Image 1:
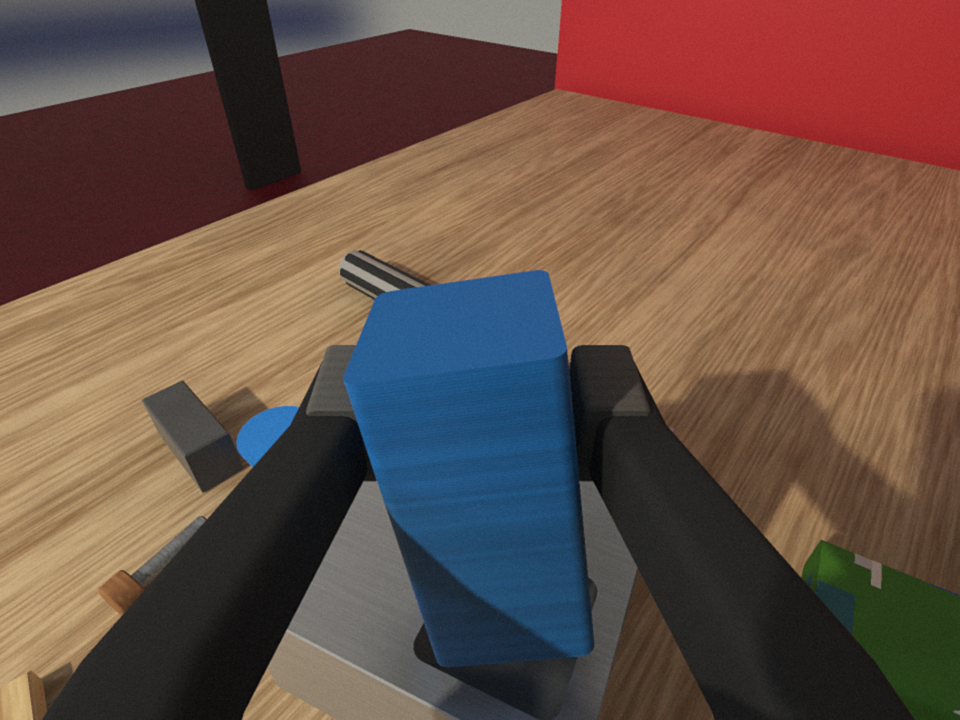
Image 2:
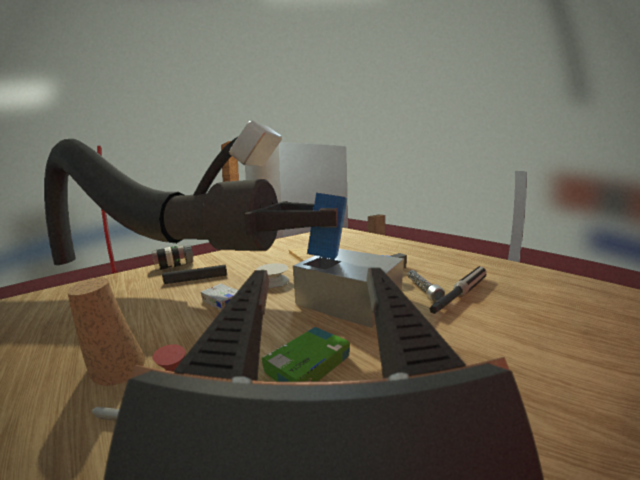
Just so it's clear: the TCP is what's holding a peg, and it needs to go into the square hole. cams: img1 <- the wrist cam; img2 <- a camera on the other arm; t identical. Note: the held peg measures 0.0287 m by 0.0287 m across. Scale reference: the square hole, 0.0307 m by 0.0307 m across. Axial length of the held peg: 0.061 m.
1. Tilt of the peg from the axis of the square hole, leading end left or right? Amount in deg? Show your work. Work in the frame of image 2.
Leading end at [322, 254]
50 mm back along its center line: [330, 206]
If it were straight, that would be at [321, 206]
The difference has a component of 9.5 px right
At about 1.01 px/mm, that's 9.5 / 1.01 = 9.4 mm
Its top leans asin(9.4 / 50) = 11° that way, so its leading end points left
Final answer: left, 11 degrees
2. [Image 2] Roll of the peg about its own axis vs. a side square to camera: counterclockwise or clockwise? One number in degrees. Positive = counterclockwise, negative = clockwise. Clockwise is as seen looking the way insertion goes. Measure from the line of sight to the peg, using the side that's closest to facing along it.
-9
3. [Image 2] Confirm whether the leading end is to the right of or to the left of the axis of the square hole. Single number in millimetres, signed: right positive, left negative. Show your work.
Leading end at [322, 254], square hole at [322, 262]
Gap along the axis ≈ 8.7 mm
Pushed straight in, it lands at [323, 262]
Its miss has a component of 0.6 px right
Scale that way ≈ 0.97 px/mm
Offset = 0.6 / 0.97 = 0.6 mm
Final answer: 0.6
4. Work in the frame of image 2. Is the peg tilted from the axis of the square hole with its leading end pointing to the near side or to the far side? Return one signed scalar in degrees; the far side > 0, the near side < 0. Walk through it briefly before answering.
If it were straight, the peg would be seen about 73° from end-on
It's seen about 81° from end-on
Its top leans 81 - 73 = 8° to the far side, so its leading end points to the near side
Final answer: -8
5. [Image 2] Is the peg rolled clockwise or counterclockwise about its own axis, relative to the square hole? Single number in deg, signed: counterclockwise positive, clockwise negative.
25
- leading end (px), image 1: [511, 591]
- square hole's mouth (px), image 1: [508, 616]
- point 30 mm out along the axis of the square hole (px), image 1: [514, 532]
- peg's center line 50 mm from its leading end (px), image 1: [469, 381]
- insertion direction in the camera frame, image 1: [0.00, 0.77, 0.64]
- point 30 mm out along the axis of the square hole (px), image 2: [321, 234]
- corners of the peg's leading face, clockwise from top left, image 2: [305, 254], [312, 250], [338, 255], [334, 259]
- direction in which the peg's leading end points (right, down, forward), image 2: [-0.16, 0.98, 0.11]
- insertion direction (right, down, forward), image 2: [0.03, 0.97, 0.24]
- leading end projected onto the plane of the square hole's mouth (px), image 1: [510, 613]
